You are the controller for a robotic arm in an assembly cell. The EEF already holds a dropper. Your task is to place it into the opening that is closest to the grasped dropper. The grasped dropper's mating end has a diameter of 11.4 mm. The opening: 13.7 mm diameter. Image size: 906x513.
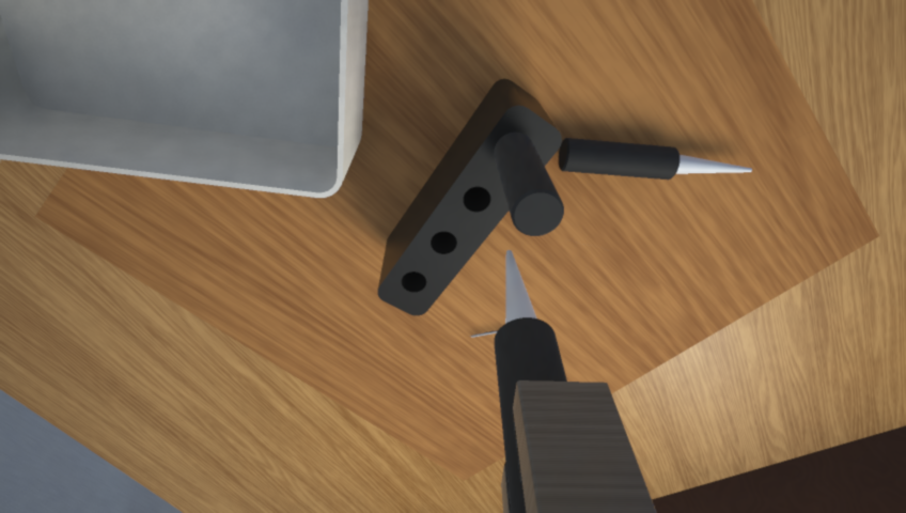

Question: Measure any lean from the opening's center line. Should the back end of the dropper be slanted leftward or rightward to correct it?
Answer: It should be slanted rightward.
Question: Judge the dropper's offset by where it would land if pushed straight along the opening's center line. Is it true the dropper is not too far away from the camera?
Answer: Yes
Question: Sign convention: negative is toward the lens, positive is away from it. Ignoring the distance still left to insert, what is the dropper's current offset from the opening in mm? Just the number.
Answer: -2.3
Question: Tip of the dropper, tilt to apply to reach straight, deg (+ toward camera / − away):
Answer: -2°
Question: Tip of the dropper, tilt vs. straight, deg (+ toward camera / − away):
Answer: 2°
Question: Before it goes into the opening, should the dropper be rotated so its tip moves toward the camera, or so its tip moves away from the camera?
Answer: It should be rotated so its tip moves away from the camera.
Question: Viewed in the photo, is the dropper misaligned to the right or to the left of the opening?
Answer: Right
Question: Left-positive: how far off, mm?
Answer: -9.2 mm
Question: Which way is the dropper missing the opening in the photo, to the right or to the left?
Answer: It's missing it to the right.
